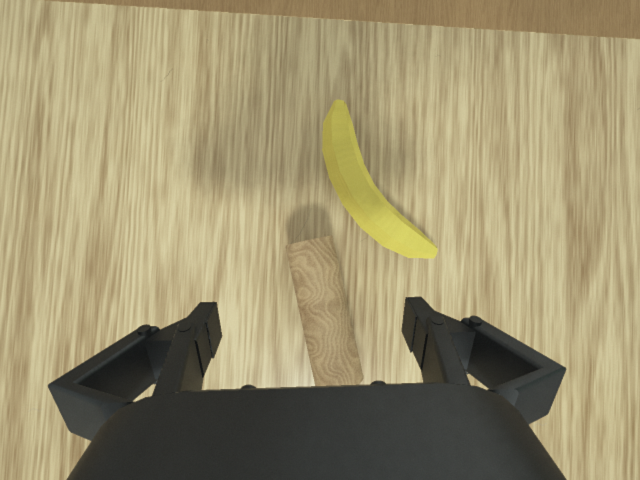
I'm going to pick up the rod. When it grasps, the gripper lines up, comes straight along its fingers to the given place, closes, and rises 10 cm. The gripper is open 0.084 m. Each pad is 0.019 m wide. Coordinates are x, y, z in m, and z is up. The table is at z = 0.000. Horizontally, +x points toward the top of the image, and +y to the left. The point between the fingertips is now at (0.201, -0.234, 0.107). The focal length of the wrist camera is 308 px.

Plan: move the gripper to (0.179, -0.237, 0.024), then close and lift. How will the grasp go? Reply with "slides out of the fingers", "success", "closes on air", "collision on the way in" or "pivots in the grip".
success

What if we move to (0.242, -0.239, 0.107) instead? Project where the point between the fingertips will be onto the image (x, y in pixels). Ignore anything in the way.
(323, 227)

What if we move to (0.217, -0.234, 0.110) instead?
(312, 282)
